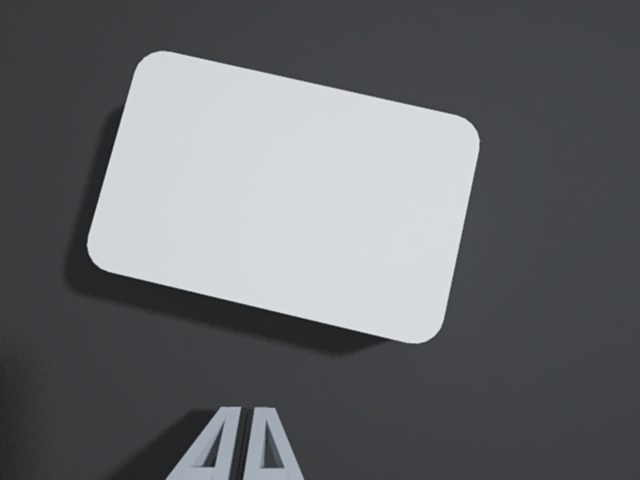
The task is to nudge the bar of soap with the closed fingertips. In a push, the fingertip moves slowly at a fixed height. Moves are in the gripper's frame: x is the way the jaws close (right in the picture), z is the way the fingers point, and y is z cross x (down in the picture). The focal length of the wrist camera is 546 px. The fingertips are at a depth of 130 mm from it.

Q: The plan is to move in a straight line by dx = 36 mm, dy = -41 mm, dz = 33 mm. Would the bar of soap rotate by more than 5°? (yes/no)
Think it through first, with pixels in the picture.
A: The push goes from [248, 415] to [399, 199].
In the picture, it goes mostly up.
The center of mass is at [288, 202].
The push's line passes right of the center of mass.
Pushing up, right of the center of mass, turns it counterclockwise.
Answer: yes
